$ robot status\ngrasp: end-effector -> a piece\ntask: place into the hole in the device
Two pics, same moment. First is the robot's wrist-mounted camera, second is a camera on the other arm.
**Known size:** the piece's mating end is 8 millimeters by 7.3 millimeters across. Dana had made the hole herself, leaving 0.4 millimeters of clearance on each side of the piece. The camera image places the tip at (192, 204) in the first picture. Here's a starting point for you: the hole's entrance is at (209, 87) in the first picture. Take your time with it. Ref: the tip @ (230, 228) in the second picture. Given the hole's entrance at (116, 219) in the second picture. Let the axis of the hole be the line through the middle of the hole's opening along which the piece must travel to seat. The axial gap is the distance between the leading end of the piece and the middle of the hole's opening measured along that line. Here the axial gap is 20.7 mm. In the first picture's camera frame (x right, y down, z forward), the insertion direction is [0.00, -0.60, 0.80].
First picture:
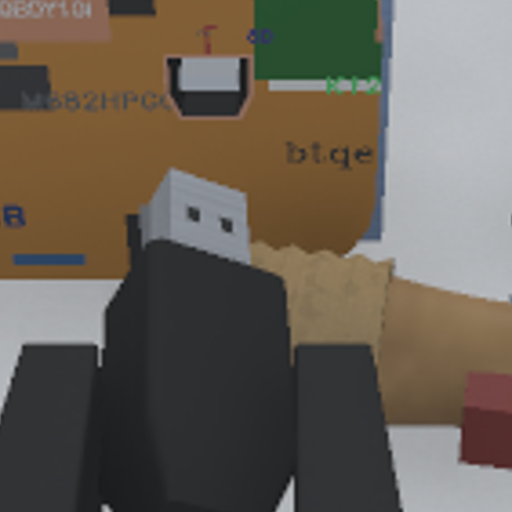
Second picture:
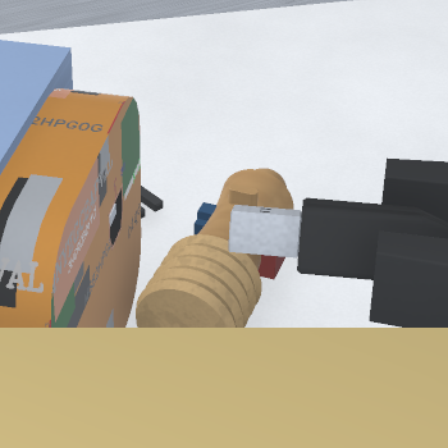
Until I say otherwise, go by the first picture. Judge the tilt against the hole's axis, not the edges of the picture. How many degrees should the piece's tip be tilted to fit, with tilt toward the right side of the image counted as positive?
4°
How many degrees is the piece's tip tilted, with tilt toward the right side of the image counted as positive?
-4°
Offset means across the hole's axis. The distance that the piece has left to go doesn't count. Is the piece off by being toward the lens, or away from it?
Toward the lens, 2 mm.
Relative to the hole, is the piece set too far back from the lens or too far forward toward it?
Too far forward toward the lens, 2 mm.
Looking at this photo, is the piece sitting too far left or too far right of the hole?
It's sitting too far left.
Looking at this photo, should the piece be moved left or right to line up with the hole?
It should be moved right.
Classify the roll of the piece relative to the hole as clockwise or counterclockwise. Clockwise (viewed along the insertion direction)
Clockwise
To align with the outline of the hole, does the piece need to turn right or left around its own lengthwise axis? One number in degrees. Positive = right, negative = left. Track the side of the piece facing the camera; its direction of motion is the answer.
-27
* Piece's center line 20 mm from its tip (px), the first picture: (196, 361)
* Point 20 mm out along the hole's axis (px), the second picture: (227, 233)
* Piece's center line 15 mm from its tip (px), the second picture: (317, 235)
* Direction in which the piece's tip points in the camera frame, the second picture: [-0.99, -0.09, 0.07]
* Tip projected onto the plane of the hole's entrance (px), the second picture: (114, 213)
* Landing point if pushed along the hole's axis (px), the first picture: (201, 74)
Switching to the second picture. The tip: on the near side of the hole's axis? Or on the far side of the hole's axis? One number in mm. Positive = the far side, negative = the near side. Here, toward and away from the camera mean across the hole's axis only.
-2
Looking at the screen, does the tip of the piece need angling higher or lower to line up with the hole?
Higher
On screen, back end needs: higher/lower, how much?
Lower, 2°
